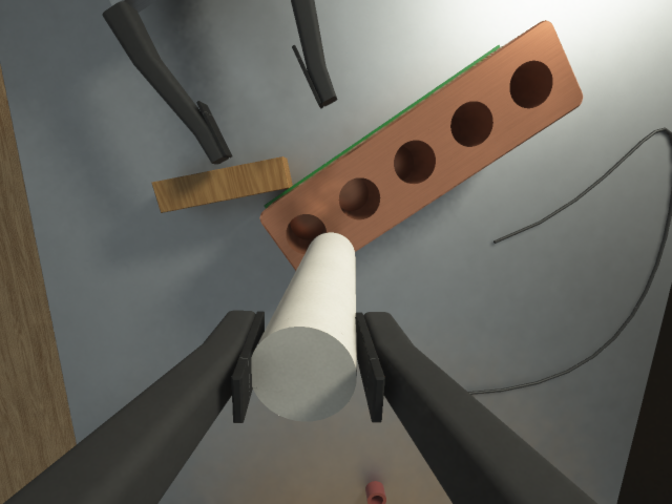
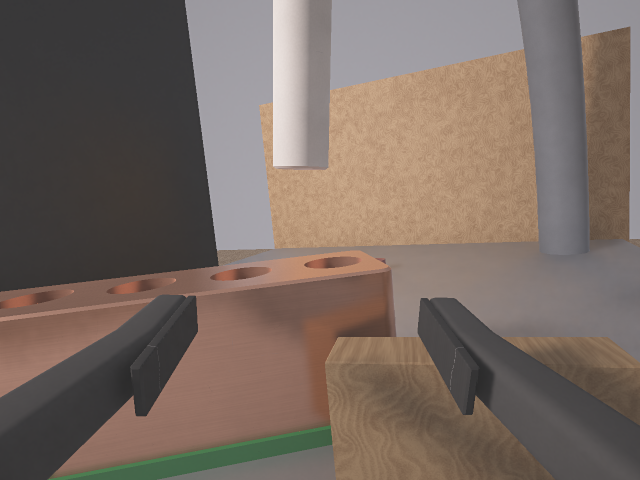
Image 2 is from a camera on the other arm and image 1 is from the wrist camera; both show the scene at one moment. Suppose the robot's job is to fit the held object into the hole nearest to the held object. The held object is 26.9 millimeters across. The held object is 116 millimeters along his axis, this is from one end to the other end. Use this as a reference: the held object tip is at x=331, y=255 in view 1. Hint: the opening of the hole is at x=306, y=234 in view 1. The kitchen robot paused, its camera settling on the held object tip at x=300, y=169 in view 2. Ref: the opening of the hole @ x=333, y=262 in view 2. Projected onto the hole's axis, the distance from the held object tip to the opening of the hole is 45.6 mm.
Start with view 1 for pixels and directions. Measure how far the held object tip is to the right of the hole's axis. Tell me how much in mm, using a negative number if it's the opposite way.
14.4
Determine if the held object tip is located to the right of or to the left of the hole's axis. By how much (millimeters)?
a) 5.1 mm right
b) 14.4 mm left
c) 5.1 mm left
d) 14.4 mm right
d
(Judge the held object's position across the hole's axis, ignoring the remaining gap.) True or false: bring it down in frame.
False
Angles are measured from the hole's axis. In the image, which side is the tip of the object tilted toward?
Right
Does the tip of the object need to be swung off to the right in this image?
No.
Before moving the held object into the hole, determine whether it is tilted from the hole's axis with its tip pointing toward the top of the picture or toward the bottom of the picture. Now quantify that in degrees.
1 degree up
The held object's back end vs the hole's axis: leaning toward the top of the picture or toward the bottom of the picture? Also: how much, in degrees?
1 degree down
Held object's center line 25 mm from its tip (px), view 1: x=328, y=268
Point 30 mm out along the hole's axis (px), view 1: x=305, y=243
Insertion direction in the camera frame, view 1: [-0.04, -0.24, 0.97]
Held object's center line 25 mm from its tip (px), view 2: x=301, y=116
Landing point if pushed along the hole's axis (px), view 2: x=309, y=260
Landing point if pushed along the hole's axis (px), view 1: x=327, y=240
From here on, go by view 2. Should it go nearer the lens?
Yes
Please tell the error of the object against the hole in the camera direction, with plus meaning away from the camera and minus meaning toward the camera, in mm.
+9.8 mm
